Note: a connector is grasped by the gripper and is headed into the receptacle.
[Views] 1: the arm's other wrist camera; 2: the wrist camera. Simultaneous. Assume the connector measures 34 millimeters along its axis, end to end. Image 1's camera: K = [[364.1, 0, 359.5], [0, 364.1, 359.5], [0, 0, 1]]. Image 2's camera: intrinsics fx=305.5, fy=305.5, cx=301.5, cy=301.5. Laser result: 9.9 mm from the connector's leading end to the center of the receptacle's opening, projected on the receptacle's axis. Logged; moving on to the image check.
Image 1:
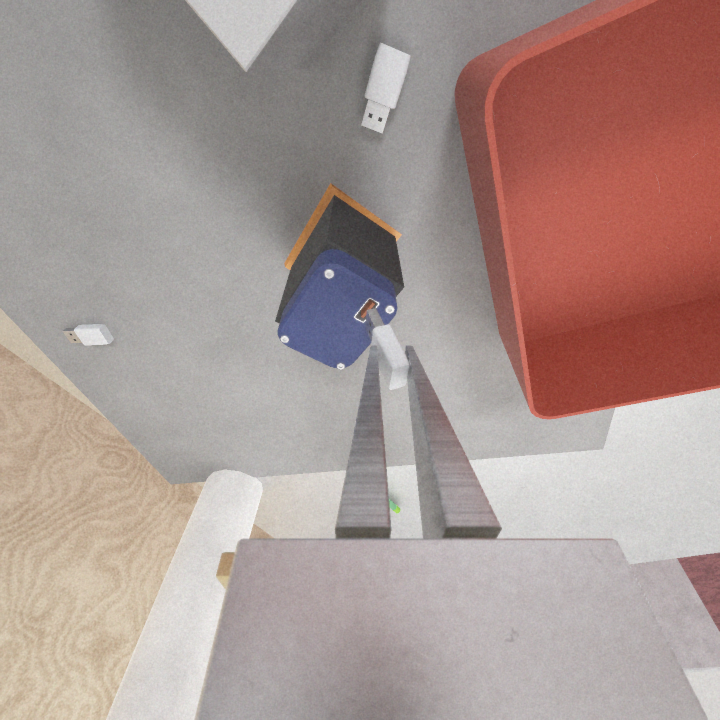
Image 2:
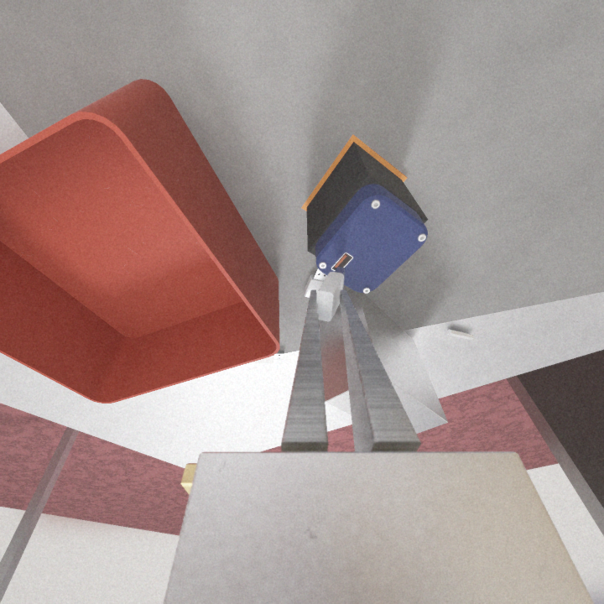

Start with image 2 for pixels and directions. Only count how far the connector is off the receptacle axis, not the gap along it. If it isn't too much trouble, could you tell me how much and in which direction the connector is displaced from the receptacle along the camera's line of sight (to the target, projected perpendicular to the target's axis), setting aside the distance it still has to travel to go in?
2.1 mm away from the camera

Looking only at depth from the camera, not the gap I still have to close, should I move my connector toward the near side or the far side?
Toward the near side.

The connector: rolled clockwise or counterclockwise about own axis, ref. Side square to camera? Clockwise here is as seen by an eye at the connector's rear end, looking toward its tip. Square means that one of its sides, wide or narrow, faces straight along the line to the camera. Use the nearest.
Counterclockwise

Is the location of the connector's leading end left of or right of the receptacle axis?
Left

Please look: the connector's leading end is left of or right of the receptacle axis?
Left

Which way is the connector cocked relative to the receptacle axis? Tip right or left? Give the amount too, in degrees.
16° right

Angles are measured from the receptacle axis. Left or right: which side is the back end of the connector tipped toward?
Left

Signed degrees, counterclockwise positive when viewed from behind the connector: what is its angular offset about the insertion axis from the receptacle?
+34

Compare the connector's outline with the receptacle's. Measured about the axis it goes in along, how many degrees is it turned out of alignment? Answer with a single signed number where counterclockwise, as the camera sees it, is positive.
+34 degrees

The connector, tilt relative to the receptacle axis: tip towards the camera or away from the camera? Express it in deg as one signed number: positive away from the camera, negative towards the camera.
+16

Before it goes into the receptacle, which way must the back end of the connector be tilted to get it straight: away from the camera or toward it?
The back end must be tilted 16° away from the camera.
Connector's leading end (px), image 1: (370, 318)
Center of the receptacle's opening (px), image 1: (366, 310)
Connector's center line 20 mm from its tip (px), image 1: (386, 351)
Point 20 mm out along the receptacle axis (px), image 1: (367, 336)
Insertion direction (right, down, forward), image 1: [0.00, -0.66, 0.75]
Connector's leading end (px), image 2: (340, 277)
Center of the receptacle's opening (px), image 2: (342, 263)
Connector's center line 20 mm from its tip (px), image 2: (331, 293)
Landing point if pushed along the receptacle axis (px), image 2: (338, 266)
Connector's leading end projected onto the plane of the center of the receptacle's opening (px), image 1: (369, 305)
